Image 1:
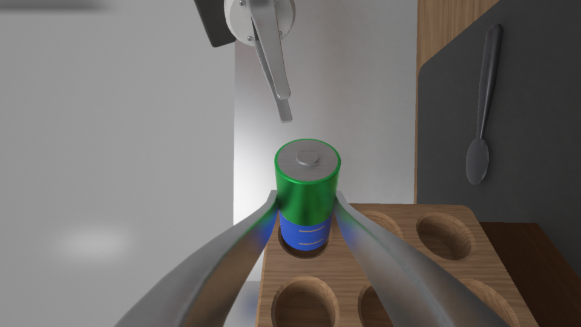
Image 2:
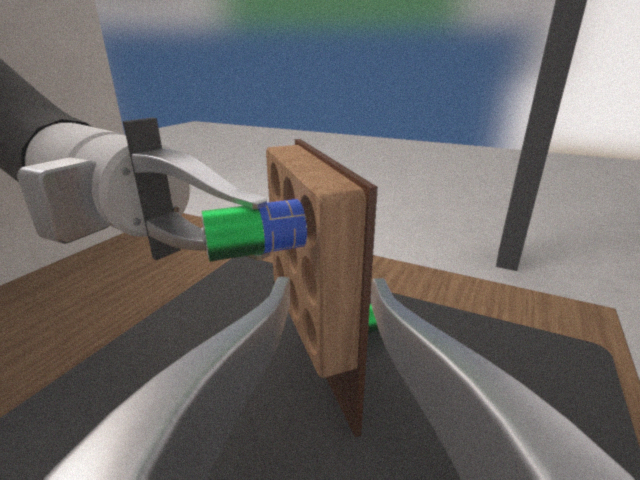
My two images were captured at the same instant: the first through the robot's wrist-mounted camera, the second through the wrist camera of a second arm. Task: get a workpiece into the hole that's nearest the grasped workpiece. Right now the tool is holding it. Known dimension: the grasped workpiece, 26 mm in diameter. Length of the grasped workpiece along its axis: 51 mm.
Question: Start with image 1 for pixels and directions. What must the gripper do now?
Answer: It's lined up and straight, so push it straight in.
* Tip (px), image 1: [305, 227]
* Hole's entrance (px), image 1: [305, 232]
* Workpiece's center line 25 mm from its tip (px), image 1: [306, 198]
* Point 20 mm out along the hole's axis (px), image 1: [305, 210]
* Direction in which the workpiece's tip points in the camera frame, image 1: [0.00, 0.71, 0.70]
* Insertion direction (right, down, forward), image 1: [0.00, 0.71, 0.70]
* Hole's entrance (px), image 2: [307, 221]
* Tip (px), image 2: [300, 223]
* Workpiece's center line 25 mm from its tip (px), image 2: [254, 229]
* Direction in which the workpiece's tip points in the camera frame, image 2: [0.94, -0.15, 0.30]
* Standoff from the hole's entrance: 4.3 mm
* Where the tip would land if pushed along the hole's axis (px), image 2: [307, 221]
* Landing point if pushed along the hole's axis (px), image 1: [305, 232]
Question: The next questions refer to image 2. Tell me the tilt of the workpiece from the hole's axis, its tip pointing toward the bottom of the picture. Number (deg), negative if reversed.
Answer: 0
